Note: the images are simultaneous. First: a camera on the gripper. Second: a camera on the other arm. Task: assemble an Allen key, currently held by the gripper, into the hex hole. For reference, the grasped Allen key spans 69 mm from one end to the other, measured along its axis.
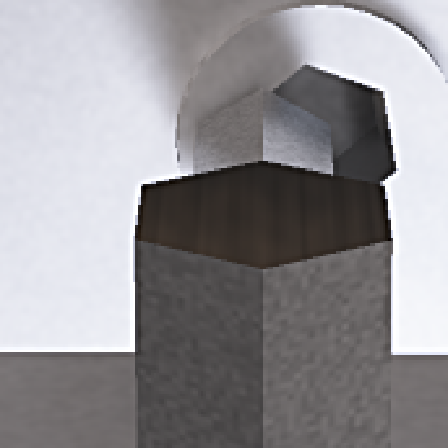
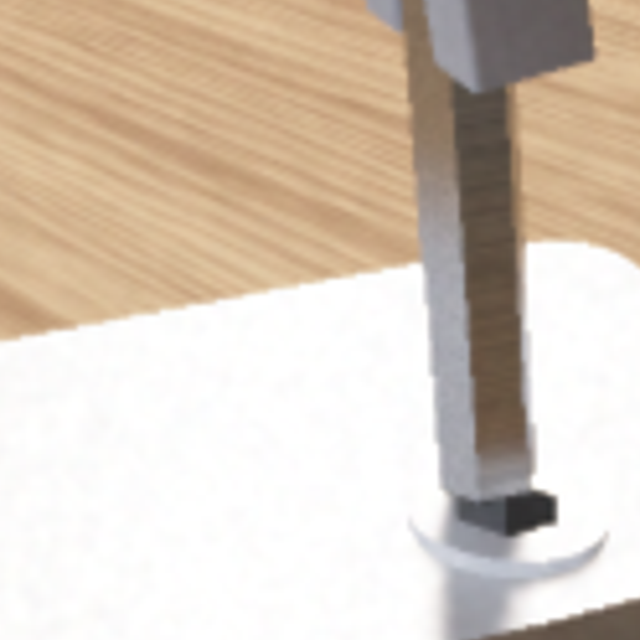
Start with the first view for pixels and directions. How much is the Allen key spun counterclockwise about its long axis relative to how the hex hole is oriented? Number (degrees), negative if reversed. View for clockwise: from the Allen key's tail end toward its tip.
-9

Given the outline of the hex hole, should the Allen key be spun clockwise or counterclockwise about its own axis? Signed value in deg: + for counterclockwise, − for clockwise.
9

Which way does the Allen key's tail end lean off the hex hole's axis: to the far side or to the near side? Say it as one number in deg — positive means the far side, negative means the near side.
4

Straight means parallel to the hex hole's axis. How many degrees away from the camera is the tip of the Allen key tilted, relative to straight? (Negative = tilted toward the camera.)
-4°

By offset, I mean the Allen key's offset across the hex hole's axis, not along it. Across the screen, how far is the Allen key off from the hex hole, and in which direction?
3 mm to the left

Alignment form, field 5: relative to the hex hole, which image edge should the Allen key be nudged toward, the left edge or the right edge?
Right edge

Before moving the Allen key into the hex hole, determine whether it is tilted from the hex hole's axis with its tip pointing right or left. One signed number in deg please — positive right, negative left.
5

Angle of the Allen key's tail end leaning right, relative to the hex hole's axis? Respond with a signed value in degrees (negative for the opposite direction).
-5
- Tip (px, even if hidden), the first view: (263, 156)
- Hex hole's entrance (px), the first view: (319, 143)
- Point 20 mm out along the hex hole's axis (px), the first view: (354, 247)
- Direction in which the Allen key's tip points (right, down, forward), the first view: [0.02, -0.23, 0.97]
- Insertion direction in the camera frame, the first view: [-0.04, -0.13, 0.99]
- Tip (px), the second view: (488, 482)
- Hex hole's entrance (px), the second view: (508, 507)
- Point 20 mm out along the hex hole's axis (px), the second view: (523, 284)
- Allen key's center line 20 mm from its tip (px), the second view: (474, 259)
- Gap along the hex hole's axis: 1 mm
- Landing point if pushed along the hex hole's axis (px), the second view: (488, 488)
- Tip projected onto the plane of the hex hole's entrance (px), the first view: (262, 154)

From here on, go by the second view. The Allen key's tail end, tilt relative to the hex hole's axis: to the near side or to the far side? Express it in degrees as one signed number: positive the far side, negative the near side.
1

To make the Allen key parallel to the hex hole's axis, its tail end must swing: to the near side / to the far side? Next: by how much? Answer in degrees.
1° to the near side
